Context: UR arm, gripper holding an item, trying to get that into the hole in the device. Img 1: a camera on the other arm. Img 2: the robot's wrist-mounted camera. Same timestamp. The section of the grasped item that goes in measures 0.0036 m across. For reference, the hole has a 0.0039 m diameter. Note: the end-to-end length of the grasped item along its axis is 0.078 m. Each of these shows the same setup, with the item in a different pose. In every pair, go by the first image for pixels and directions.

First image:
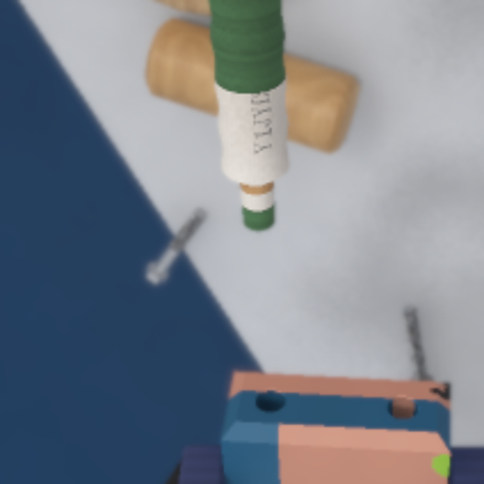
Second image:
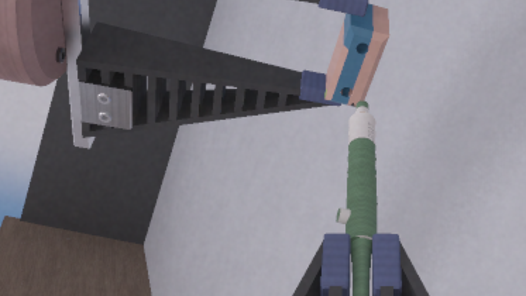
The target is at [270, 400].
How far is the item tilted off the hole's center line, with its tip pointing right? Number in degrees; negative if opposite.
0
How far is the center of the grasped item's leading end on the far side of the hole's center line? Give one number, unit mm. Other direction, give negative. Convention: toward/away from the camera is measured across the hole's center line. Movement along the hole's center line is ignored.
0.0
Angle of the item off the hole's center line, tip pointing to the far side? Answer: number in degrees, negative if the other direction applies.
0
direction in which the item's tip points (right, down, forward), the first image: [0.01, 0.71, 0.70]

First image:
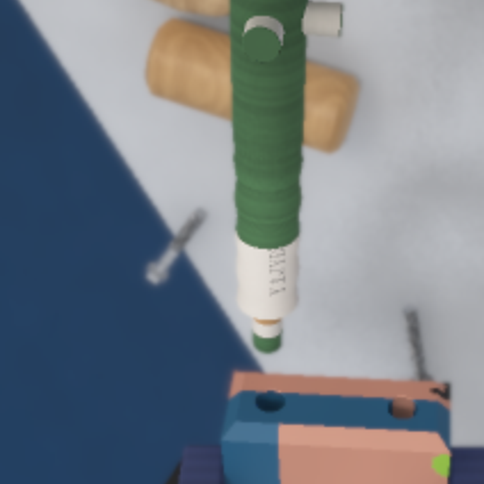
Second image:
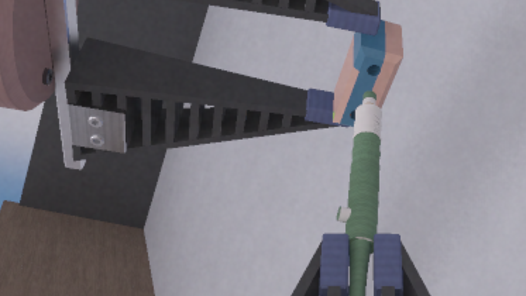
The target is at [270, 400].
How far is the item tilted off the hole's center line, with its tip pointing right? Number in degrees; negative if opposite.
-3
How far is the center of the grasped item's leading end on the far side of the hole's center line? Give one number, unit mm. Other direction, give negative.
-1.3
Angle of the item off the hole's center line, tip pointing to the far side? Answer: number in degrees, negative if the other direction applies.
2
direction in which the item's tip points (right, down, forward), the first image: [-0.04, 0.69, 0.73]

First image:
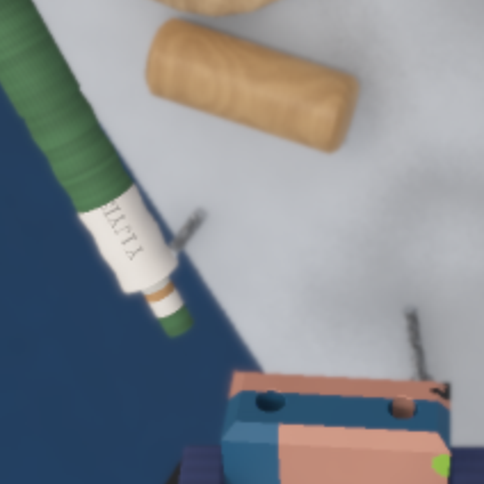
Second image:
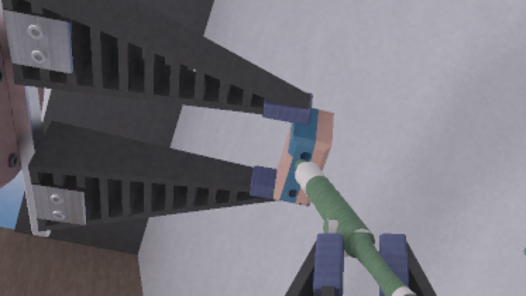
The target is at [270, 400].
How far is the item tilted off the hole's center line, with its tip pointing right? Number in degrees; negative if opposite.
22
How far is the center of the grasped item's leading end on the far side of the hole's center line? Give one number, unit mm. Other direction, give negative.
-0.9
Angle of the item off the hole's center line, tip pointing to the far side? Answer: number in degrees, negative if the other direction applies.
-19
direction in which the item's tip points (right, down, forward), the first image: [0.41, 0.80, 0.43]

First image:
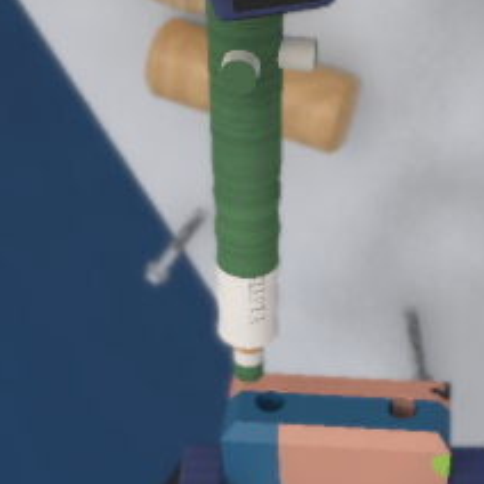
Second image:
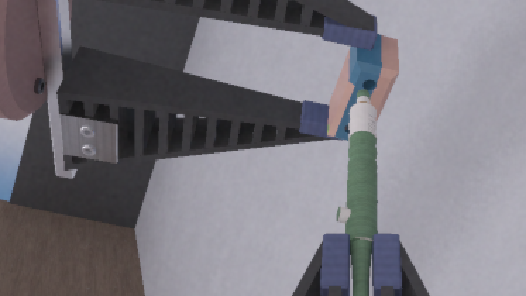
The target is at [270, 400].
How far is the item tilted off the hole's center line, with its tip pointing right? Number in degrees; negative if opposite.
-3
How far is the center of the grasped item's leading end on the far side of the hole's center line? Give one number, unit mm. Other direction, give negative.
-2.2
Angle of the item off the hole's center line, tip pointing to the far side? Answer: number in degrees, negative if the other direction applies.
0
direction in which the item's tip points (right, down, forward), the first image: [-0.04, 0.72, 0.70]
